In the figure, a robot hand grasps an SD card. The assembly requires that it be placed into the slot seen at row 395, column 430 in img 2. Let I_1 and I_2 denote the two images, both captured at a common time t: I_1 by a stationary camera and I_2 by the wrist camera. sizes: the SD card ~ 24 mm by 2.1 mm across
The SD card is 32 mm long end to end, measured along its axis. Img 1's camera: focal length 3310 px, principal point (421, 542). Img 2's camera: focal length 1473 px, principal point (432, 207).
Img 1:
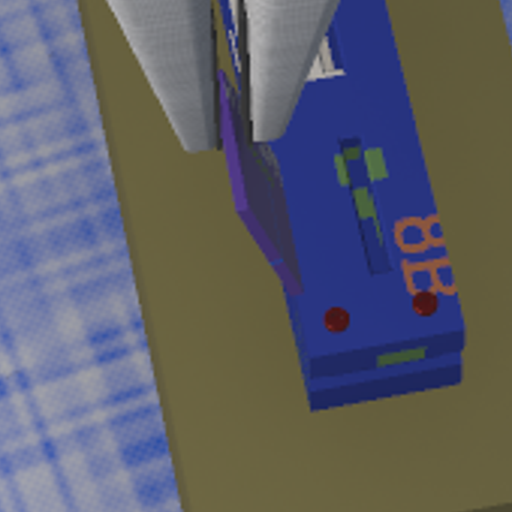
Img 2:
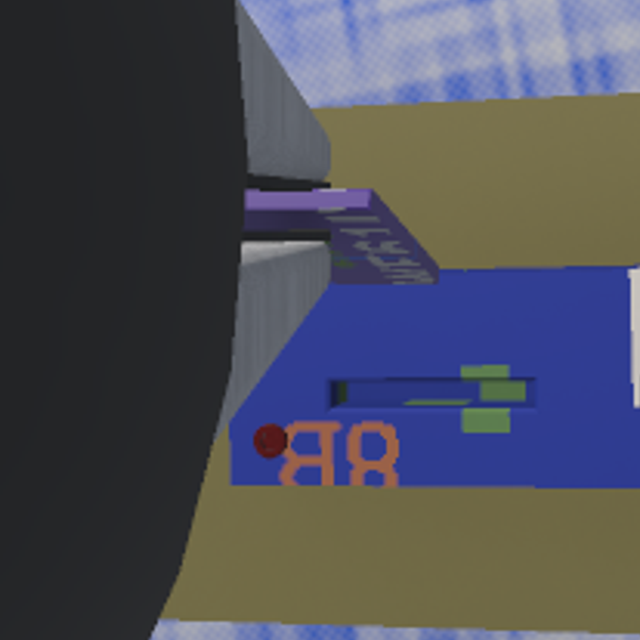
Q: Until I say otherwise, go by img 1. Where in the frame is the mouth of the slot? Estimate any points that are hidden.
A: (366, 202)
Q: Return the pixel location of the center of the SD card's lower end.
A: (284, 228)
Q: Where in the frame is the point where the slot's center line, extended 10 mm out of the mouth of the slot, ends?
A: (366, 173)
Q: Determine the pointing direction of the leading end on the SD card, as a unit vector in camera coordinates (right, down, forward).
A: [0.22, 0.33, 0.92]
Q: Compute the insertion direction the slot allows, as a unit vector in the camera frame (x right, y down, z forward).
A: [-0.03, 0.38, 0.93]
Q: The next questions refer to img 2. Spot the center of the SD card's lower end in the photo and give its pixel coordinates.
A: (335, 275)
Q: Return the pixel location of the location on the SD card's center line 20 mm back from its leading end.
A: (283, 231)
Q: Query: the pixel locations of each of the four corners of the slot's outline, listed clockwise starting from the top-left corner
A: (329, 382), (533, 381), (534, 408), (330, 408)
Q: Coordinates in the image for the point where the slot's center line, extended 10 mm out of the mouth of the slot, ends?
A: (411, 405)
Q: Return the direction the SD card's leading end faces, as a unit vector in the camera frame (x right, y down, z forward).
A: [0.20, 0.26, 0.94]
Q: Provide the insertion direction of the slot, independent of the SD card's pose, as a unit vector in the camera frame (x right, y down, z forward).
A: [0.21, 0.01, 0.98]
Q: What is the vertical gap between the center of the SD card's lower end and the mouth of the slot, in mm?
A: 11.7 mm
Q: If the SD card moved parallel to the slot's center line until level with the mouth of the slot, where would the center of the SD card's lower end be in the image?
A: (362, 271)
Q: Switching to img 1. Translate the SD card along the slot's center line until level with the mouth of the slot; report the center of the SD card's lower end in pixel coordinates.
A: (285, 262)
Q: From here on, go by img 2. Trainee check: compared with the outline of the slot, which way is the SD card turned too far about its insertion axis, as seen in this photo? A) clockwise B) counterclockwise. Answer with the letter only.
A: A
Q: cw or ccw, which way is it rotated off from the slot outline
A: cw
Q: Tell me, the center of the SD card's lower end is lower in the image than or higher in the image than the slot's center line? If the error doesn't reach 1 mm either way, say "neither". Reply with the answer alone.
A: Higher
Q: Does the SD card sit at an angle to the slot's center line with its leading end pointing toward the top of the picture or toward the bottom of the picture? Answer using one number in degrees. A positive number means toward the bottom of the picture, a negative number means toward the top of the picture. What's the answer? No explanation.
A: 15
